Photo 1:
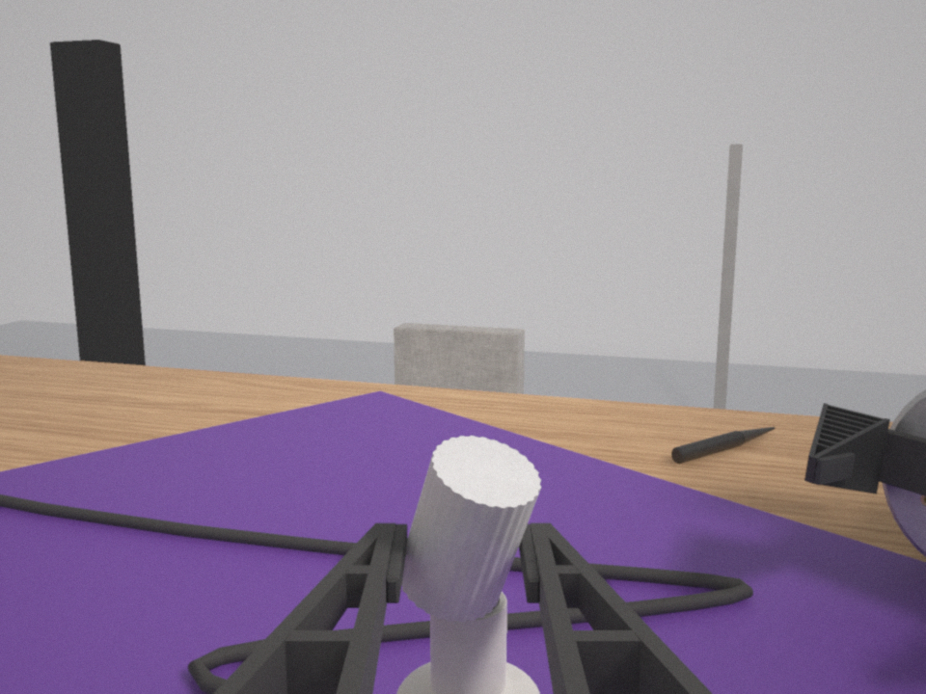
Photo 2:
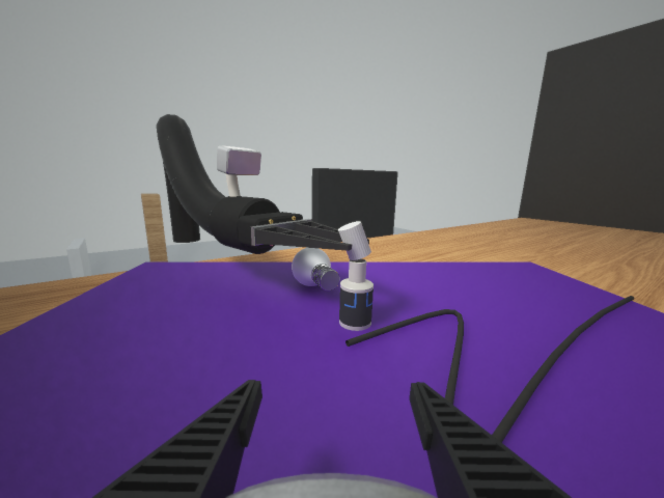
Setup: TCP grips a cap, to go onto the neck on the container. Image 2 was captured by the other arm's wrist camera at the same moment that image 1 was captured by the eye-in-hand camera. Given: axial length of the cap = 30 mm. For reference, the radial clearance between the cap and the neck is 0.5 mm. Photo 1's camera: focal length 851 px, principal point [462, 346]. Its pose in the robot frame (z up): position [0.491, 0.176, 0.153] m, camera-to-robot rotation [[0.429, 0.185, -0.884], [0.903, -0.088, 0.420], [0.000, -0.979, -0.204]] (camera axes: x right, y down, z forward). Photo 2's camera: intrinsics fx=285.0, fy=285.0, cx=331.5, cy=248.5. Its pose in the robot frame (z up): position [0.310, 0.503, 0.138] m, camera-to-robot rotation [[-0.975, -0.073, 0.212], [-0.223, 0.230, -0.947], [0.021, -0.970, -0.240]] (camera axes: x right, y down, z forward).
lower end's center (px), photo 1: [449, 581]
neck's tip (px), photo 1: [468, 599]
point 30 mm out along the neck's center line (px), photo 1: [468, 464]
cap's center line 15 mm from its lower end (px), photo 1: [467, 527]
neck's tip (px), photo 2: [357, 260]
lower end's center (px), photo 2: [360, 255]
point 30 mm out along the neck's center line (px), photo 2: [359, 228]
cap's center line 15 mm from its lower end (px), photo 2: [354, 240]
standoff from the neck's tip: 0.43 cm
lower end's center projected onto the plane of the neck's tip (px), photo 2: [360, 259]
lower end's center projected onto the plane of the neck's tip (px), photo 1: [449, 599]
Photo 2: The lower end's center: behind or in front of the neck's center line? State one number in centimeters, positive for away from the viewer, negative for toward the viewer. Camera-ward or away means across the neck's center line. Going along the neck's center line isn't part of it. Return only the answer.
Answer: 0.36
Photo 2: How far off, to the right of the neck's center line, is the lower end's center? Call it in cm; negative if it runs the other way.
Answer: 0.19
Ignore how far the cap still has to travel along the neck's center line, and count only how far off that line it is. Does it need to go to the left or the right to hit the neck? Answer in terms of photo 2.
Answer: left
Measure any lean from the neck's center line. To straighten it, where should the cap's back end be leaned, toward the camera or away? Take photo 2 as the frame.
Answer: It should be leaned away from the camera.
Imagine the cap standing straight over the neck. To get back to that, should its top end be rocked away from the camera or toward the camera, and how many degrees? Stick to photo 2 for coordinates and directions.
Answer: Away from the camera, 4.0 degrees.
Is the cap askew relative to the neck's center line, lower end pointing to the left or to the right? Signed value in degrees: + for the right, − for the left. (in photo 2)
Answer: 21.6
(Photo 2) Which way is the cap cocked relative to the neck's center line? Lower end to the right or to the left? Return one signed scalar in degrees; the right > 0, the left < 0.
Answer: 21.6
